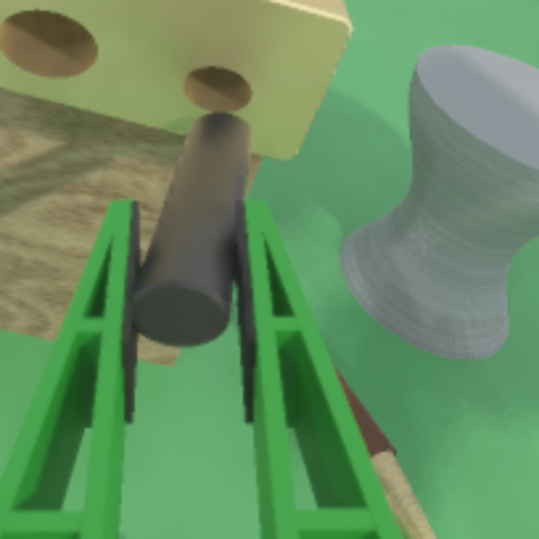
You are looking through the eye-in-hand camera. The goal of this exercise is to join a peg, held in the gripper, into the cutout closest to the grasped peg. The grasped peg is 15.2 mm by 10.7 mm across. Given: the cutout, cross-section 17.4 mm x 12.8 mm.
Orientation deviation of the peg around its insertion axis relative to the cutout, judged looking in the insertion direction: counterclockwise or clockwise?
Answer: counterclockwise
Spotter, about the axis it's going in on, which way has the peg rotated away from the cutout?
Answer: Counterclockwise
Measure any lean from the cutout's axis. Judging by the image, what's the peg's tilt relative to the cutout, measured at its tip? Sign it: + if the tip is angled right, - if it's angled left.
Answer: 5°
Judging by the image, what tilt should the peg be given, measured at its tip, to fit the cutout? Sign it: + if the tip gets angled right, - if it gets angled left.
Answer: -5°
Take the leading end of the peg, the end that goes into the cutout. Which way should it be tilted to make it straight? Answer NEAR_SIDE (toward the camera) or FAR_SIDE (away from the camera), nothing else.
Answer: NEAR_SIDE
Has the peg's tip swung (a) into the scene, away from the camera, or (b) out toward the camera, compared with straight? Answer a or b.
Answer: a
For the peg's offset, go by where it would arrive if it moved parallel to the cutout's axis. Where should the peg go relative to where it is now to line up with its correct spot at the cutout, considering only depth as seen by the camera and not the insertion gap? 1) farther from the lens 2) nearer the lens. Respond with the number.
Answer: 2
